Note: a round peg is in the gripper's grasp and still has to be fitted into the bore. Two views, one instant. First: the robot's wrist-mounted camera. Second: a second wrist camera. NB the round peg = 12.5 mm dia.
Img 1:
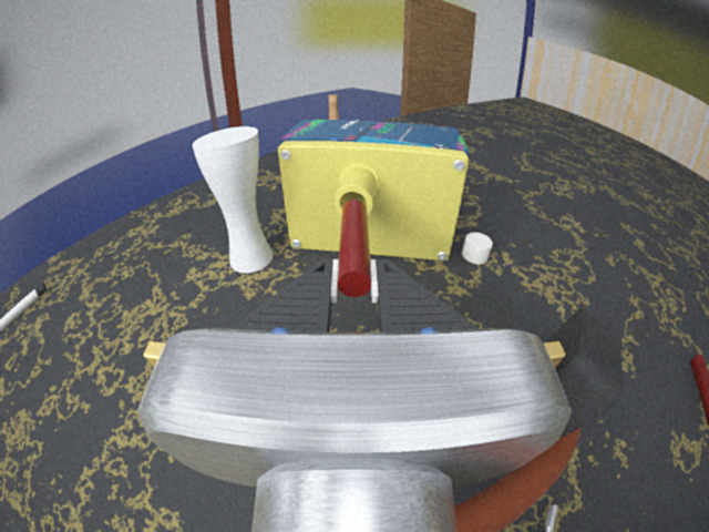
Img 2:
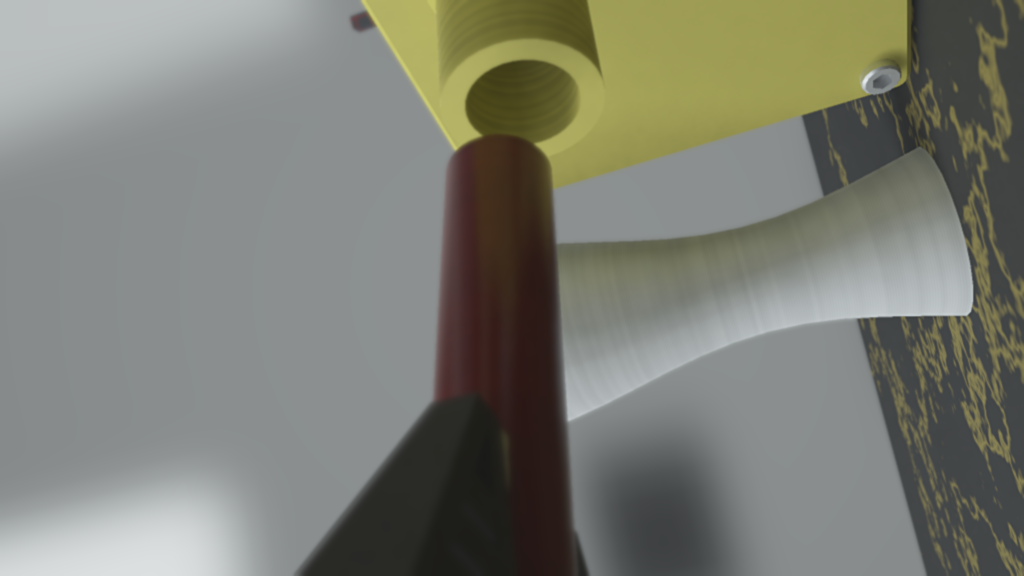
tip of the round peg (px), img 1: (354, 210)
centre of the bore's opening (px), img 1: (353, 203)
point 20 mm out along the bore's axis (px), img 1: (347, 223)
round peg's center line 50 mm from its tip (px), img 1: (354, 278)
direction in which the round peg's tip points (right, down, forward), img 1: [0.00, -0.64, 0.77]
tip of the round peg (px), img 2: (499, 176)
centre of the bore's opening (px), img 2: (522, 104)
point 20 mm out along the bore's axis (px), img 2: (537, 228)
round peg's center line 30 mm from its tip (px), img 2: (499, 386)
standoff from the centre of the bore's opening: 12.9 mm
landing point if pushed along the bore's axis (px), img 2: (491, 98)
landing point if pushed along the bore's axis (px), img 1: (357, 198)

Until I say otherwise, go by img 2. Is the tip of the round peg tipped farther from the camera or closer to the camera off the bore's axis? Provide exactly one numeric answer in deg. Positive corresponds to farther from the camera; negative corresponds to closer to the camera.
7

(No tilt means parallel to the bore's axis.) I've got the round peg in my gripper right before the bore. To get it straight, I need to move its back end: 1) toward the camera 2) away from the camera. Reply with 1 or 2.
2

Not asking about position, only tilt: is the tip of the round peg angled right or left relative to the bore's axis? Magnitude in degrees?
right, 3°

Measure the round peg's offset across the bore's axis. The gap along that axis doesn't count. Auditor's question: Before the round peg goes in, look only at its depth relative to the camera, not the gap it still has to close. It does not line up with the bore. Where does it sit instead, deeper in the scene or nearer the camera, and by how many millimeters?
Nearer the camera, 1.6 mm

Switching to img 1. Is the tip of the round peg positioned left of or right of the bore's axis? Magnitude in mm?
right, 1.7 mm

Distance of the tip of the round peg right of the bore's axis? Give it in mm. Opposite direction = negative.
1.7

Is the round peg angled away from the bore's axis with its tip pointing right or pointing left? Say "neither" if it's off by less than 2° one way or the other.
left

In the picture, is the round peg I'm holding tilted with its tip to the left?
Yes
